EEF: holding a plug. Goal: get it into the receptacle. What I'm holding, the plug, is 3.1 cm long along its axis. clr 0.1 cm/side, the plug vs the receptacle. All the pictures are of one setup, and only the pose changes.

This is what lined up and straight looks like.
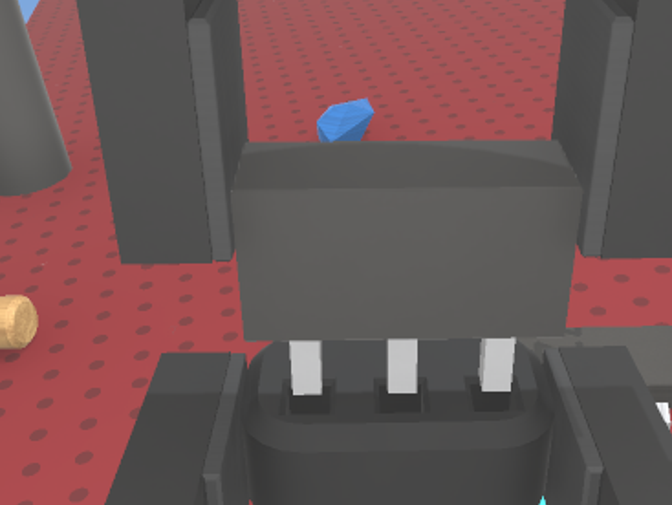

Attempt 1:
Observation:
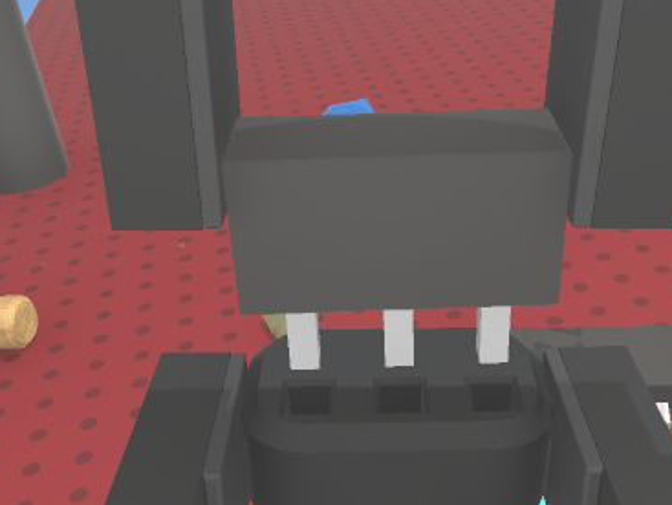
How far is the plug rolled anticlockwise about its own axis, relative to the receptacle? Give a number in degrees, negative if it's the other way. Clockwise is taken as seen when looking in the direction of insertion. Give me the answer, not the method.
0

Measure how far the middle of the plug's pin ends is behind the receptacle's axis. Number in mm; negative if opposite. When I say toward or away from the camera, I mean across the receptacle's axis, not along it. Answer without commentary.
2

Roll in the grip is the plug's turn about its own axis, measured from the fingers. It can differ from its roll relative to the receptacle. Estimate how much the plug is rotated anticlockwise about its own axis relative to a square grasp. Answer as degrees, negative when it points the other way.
0

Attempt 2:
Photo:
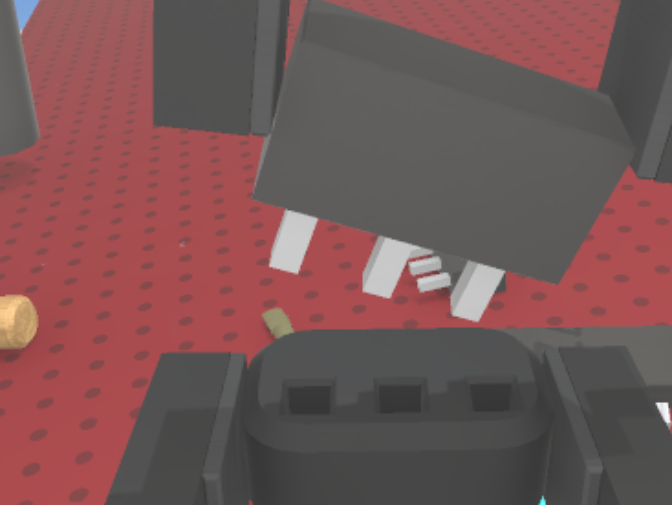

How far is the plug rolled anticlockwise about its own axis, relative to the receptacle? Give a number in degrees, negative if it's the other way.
0

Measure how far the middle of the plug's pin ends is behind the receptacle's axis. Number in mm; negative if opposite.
5

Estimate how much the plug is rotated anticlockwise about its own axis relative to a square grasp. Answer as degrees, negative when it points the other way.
0

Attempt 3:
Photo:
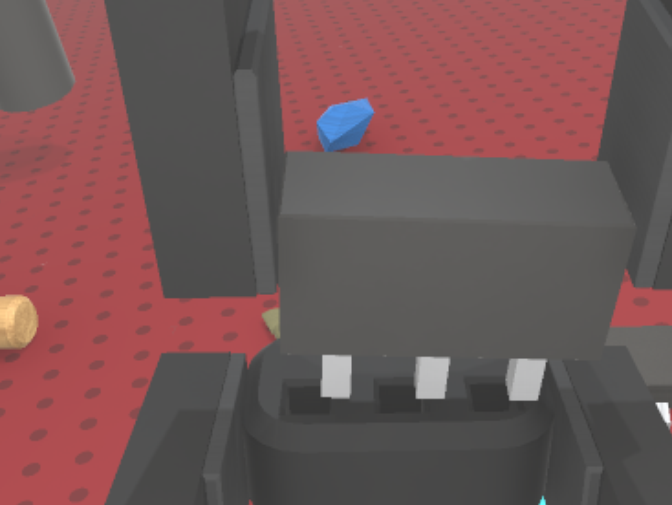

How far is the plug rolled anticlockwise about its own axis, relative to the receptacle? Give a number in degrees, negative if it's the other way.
0

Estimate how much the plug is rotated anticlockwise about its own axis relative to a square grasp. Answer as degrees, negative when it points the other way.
0

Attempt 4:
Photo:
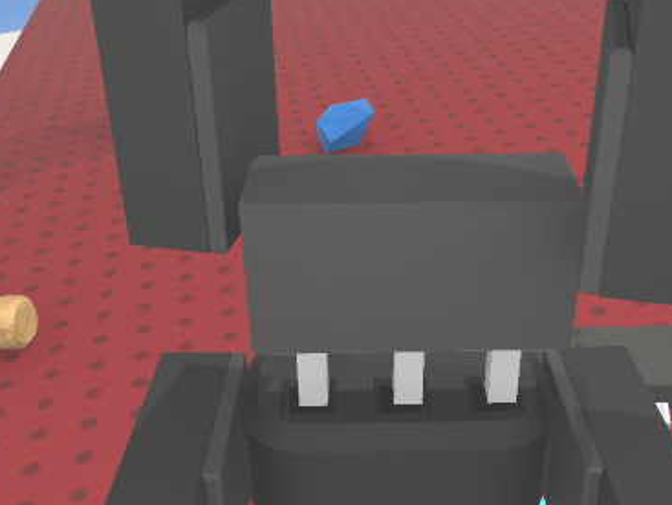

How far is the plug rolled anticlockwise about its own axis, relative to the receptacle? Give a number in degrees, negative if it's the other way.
0

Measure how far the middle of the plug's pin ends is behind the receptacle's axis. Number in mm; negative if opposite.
0

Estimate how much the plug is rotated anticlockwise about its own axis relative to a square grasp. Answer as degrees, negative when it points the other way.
13

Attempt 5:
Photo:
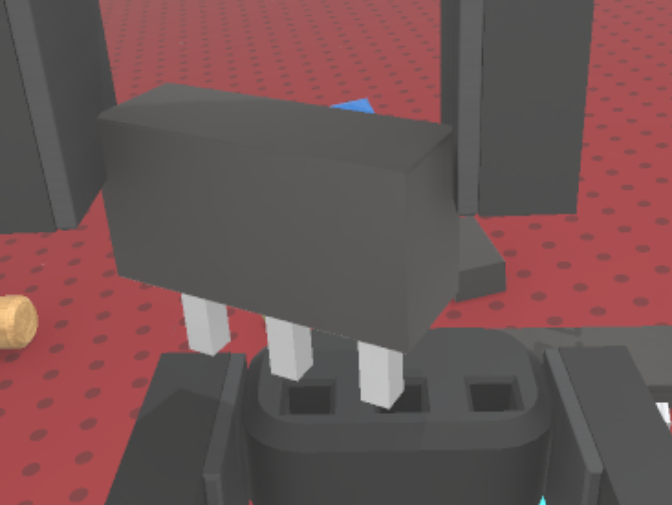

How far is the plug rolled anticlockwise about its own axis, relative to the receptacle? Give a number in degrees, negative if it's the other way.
-28

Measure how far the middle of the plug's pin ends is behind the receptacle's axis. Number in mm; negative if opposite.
-5

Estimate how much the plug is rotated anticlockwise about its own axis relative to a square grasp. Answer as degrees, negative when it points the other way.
-28

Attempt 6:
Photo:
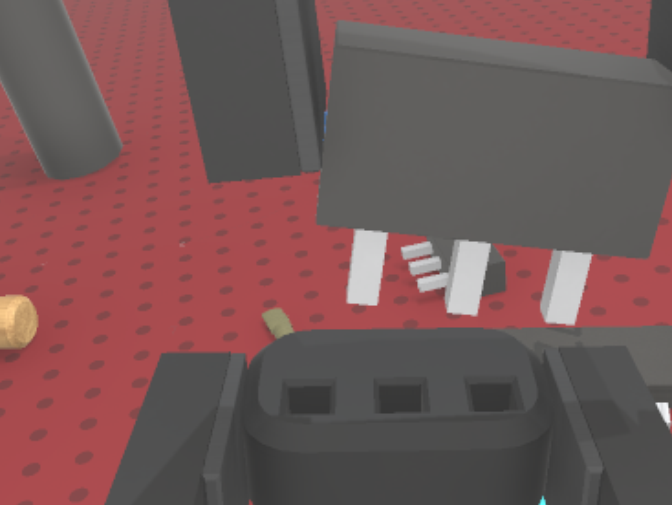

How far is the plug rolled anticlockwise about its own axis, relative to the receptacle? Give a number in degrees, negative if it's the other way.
0

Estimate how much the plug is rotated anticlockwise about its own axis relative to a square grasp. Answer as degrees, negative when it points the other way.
1

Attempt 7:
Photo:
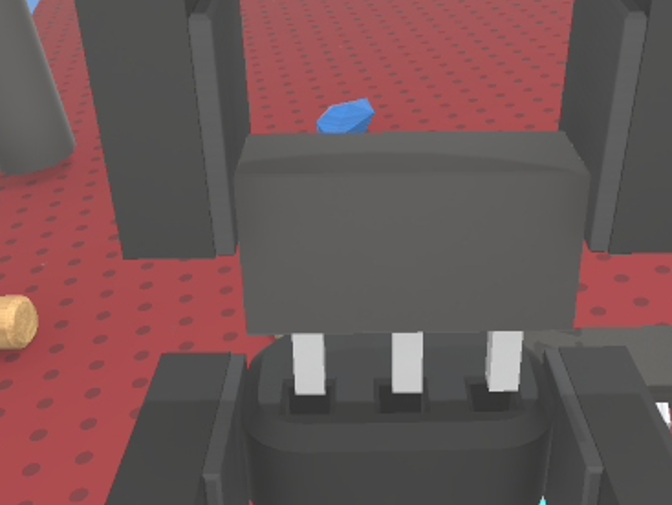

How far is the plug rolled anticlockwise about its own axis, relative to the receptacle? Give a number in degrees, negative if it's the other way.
0

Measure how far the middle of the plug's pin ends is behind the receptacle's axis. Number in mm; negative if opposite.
-2

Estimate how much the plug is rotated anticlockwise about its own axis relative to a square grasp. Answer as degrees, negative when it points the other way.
0
